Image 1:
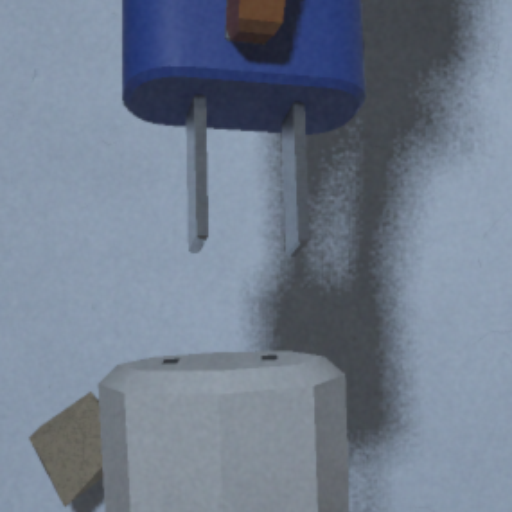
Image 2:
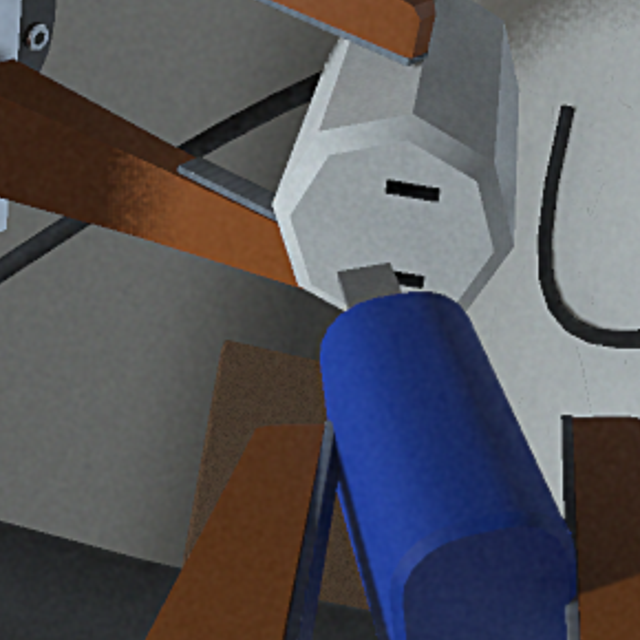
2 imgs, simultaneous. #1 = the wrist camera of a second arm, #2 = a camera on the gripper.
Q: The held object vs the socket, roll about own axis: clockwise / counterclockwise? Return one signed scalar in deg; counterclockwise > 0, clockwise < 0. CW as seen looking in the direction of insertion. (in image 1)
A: 13

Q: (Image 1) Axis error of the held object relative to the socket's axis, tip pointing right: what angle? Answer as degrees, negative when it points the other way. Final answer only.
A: -1

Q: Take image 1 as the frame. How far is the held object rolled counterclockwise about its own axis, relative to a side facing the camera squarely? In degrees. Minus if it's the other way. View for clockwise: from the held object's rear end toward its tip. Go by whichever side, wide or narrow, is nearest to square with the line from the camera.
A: 12

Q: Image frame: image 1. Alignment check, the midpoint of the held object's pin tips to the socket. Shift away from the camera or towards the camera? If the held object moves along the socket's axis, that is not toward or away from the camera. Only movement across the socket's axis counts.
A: Away

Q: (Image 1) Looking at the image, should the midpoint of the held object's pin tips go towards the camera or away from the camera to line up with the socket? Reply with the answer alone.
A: Away

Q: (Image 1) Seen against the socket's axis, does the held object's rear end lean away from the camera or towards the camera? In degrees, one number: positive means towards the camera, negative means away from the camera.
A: -17

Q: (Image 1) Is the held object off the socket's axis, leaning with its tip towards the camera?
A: Yes

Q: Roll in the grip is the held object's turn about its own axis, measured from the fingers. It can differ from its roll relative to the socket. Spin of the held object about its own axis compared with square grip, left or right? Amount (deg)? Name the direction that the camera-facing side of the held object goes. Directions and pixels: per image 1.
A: Left, 1°

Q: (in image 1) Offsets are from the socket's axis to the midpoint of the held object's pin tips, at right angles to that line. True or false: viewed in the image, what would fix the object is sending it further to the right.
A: False

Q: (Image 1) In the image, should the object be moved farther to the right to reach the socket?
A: No
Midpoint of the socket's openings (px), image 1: [220, 359]
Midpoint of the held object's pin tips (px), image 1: [248, 248]
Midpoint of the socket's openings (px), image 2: [405, 235]
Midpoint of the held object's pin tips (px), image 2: [368, 315]
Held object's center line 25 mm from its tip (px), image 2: [414, 442]
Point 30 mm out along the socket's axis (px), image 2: [382, 360]
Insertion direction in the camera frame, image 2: [0.01, -0.48, 0.87]
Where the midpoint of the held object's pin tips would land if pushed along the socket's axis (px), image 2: [379, 260]
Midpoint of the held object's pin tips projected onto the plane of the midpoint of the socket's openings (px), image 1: [252, 360]
